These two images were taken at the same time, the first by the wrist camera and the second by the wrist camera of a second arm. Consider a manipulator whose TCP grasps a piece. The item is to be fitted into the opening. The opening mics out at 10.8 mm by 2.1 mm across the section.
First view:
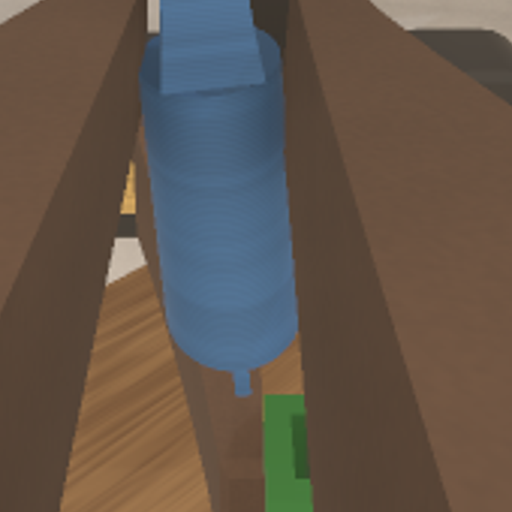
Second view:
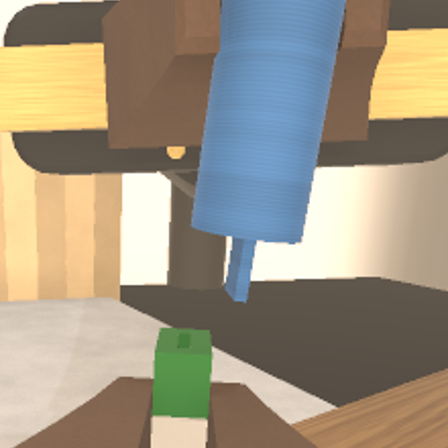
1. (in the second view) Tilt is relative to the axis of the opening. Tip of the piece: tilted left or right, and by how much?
Left by 4.4°

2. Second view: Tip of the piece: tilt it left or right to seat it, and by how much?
Right by 4.4°

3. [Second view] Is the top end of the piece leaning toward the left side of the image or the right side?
Right side

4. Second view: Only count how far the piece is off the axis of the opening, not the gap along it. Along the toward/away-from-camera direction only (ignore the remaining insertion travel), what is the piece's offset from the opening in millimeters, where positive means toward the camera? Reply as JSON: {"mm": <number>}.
{"mm": 3.3}

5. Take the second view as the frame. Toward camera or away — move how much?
3.3 mm away from the camera.

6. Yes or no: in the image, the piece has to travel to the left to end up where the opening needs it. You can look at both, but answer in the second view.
Yes

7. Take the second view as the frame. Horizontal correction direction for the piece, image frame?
left
